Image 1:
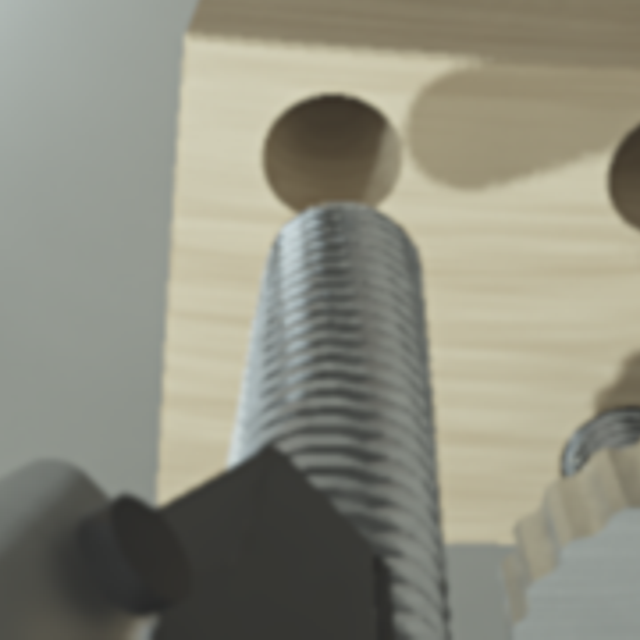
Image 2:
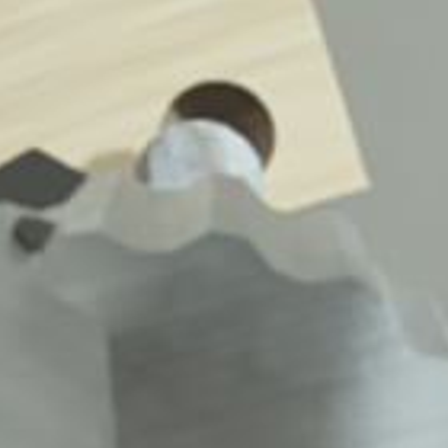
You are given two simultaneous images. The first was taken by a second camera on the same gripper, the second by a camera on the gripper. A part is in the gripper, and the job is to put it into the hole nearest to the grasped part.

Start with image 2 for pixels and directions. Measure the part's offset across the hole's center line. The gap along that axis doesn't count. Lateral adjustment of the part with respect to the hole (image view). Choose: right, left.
Right
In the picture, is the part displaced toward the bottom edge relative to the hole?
No
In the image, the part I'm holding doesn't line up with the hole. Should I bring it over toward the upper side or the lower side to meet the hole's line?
lower
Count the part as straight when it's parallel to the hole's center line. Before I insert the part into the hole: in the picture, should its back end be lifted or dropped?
Dropped
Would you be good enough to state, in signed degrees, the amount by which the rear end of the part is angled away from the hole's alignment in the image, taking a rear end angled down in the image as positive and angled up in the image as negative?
-2°
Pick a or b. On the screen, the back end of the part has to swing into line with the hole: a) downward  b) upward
a
